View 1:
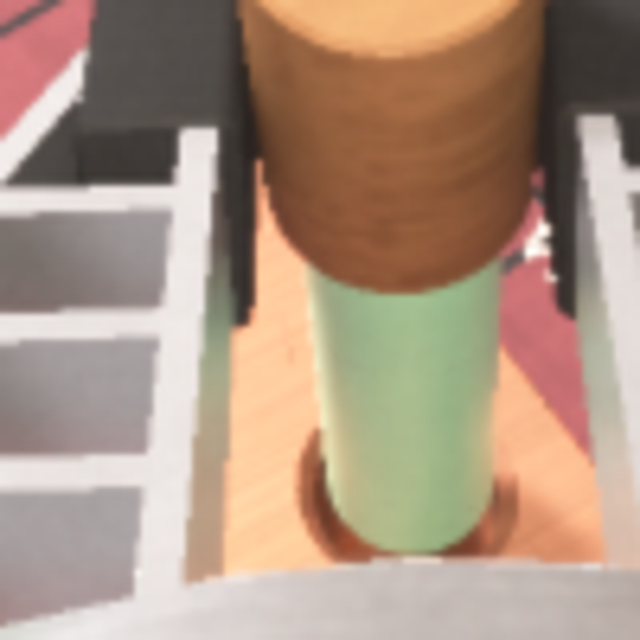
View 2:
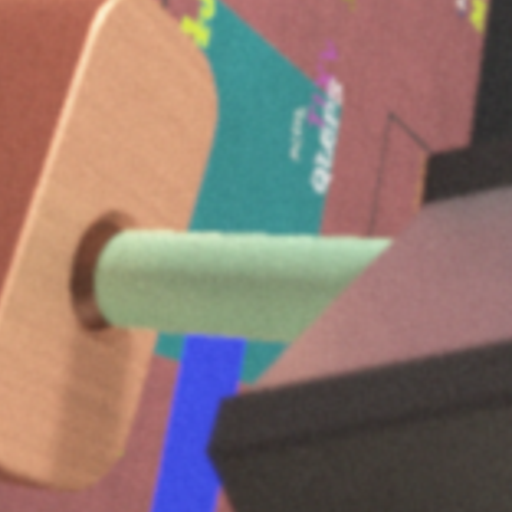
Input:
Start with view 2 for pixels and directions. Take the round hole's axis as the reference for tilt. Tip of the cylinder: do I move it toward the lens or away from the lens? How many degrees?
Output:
Toward the lens, 9°
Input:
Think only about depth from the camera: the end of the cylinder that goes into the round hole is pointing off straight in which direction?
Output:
Away from the camera
